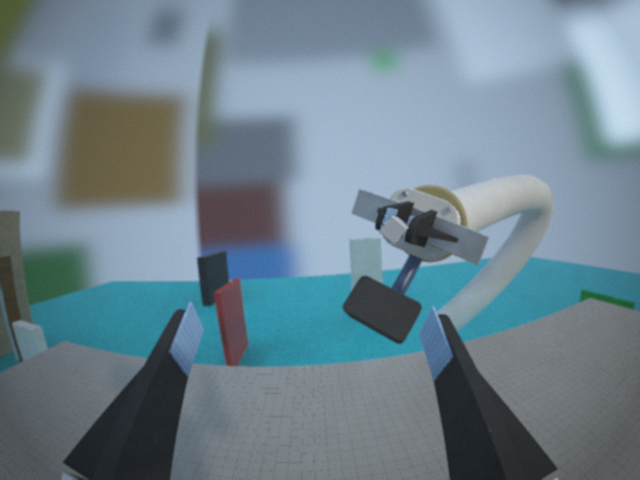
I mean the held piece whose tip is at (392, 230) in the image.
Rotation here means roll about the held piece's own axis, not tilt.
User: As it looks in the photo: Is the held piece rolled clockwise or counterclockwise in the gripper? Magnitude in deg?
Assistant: Clockwise, 18°
